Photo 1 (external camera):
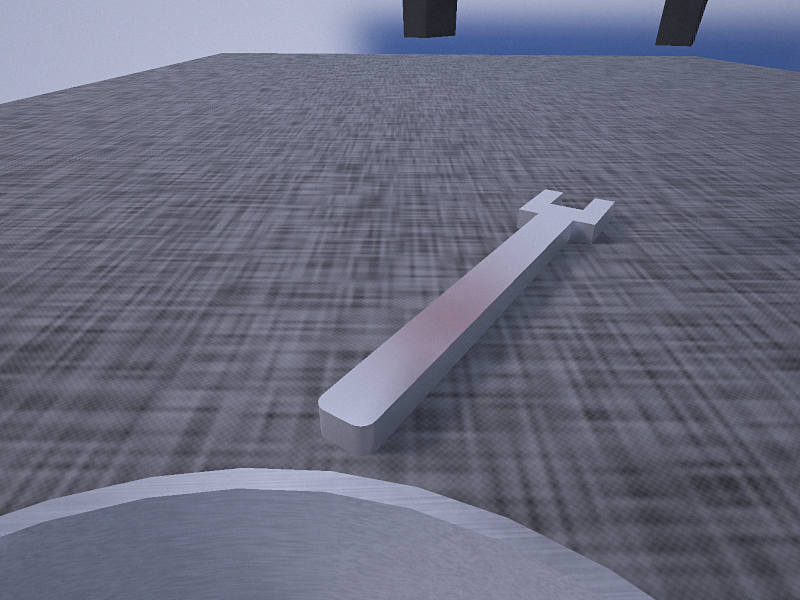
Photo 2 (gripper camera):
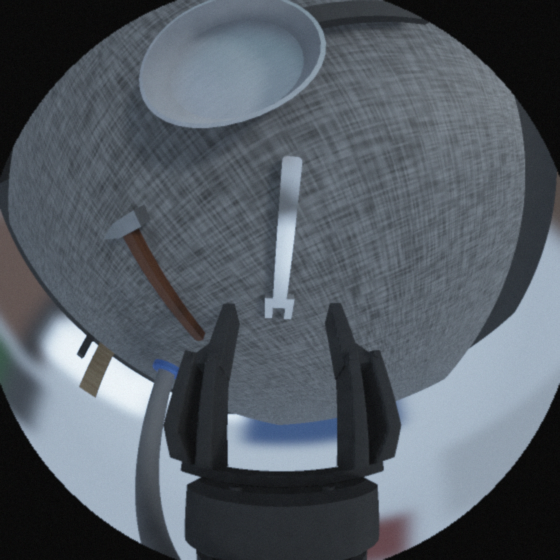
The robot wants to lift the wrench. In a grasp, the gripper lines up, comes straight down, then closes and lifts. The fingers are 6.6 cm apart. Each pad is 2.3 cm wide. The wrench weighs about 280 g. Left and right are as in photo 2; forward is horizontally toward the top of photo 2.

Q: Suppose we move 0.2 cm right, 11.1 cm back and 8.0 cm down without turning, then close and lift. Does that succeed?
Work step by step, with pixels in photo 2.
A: Open fingertips: (260, 322) and (305, 322)
Their height above the table: 0.5 cm
Way in: clear.
Between the pads: nothing. They close 0.3 cm to the side of it.
Answer: No
